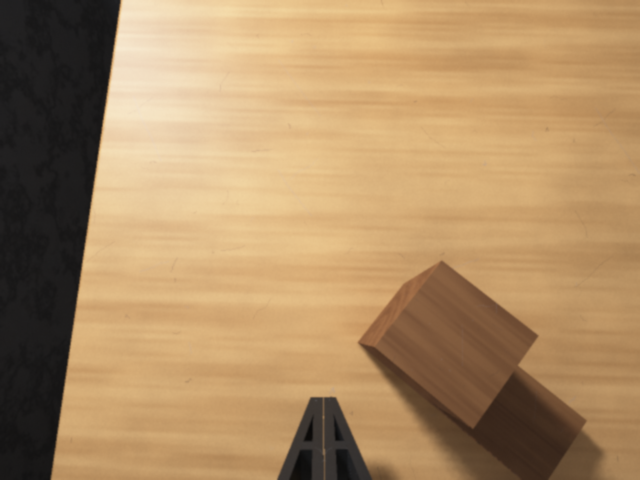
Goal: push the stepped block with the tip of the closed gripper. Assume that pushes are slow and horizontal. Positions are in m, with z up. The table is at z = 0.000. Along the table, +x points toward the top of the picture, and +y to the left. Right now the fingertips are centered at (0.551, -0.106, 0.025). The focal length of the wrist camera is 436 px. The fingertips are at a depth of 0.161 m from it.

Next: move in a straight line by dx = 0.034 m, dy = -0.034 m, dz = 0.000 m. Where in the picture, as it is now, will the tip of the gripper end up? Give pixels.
(411, 315)

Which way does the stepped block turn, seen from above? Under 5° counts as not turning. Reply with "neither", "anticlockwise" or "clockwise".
clockwise

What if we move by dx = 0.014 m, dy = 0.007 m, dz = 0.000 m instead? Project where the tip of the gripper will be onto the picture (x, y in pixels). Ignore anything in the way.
(305, 368)

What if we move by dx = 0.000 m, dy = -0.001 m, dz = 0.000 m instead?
(326, 409)

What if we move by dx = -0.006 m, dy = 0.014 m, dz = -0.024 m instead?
(291, 415)

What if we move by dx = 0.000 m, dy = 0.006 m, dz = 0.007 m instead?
(306, 412)

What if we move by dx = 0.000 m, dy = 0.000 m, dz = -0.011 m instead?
(323, 404)
